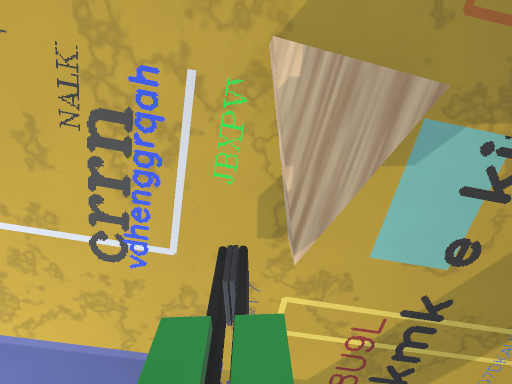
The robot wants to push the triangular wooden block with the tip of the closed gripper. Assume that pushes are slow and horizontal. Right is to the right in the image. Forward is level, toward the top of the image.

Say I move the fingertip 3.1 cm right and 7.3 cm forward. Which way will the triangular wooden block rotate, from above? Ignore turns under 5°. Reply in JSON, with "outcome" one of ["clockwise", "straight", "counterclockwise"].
{"outcome": "clockwise"}
